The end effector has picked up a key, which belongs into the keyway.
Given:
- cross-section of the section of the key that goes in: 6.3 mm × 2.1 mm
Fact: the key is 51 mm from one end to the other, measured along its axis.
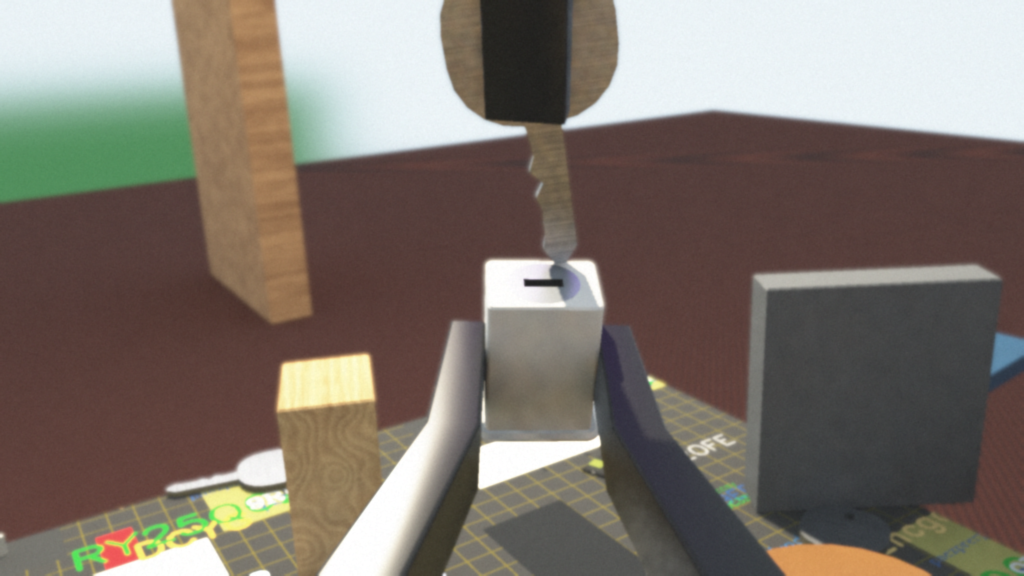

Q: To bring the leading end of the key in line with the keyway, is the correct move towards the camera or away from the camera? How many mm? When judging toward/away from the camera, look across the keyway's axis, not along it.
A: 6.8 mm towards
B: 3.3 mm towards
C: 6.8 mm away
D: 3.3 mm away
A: A

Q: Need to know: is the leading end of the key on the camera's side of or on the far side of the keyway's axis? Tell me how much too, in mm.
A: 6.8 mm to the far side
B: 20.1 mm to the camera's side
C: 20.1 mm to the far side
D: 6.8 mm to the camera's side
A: A

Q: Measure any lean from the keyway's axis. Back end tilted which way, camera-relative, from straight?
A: Away from the camera.

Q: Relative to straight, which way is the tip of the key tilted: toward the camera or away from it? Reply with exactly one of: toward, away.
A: toward

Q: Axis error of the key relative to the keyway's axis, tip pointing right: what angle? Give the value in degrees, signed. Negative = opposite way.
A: 11

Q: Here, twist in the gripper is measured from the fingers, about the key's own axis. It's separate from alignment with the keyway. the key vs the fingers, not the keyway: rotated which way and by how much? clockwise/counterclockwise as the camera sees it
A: counterclockwise, 12°

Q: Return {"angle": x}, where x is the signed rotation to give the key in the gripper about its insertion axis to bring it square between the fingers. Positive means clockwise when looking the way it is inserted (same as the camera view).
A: {"angle": 12}

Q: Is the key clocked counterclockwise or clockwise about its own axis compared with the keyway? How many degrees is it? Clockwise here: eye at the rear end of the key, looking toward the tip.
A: Clockwise, 2°

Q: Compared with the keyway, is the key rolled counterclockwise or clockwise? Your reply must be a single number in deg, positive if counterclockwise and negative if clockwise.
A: -2
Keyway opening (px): [543, 283]
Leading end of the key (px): [560, 260]
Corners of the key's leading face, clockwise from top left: [554, 258], [565, 257], [566, 262], [555, 264]
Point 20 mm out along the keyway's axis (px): [550, 173]
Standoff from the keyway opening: 0.4 mm
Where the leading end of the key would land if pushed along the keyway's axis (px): [560, 262]
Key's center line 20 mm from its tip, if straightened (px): [568, 153]
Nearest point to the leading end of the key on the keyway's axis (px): [543, 280]
